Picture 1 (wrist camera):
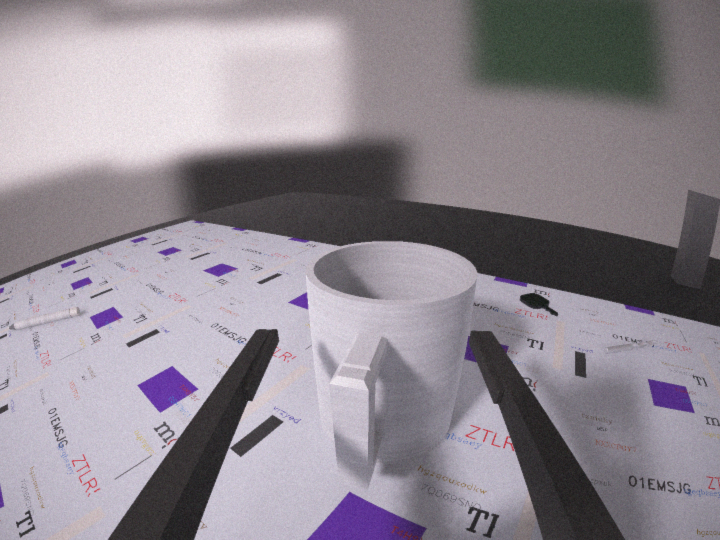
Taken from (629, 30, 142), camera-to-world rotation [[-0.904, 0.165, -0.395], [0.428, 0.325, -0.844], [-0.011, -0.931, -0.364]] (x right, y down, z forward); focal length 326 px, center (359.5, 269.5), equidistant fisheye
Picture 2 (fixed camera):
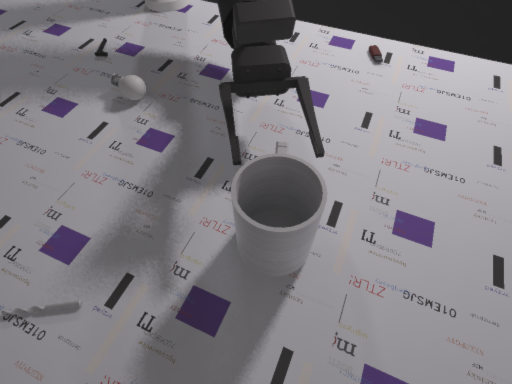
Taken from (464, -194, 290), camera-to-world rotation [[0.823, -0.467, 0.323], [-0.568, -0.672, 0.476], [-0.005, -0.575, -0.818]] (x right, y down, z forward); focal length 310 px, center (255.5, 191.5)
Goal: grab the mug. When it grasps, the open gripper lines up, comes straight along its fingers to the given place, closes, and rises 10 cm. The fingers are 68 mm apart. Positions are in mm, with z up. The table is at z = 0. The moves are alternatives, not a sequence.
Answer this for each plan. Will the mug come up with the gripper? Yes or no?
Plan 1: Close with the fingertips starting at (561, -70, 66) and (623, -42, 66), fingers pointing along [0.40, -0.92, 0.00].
No
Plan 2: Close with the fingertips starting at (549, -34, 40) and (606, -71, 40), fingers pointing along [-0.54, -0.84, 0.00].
Yes
